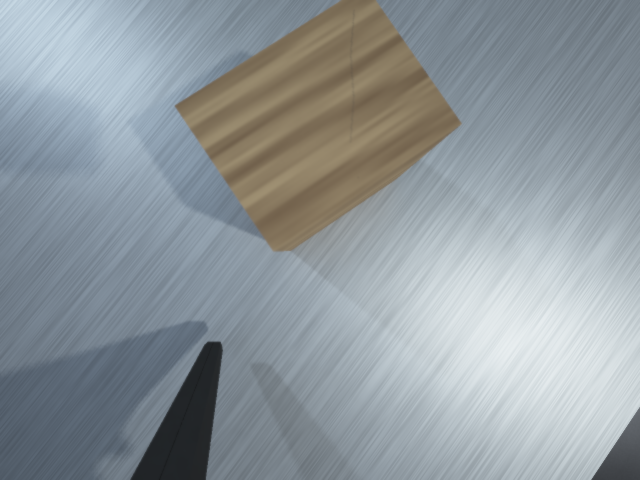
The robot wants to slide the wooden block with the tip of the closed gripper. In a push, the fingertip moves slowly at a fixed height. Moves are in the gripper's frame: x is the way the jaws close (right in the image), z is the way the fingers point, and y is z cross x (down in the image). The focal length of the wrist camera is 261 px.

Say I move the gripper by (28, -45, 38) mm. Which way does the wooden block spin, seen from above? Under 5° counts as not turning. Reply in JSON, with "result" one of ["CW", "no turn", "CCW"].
{"result": "no turn"}
